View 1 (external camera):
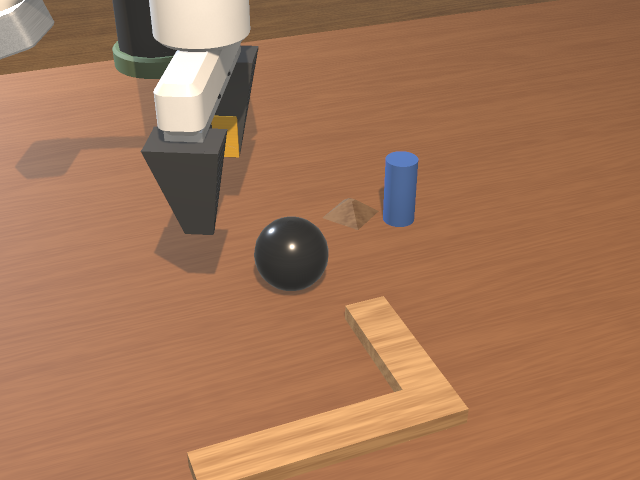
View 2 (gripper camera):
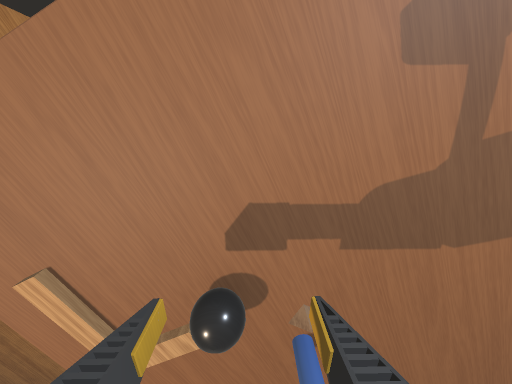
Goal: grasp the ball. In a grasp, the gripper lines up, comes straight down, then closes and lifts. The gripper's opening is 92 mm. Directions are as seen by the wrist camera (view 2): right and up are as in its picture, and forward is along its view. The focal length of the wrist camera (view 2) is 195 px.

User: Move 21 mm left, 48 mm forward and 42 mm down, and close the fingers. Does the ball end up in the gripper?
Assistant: Yes

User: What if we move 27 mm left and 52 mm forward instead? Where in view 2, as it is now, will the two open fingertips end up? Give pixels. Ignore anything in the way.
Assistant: [162, 274] and [264, 272]

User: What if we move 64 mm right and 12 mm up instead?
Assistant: [265, 289] and [409, 287]
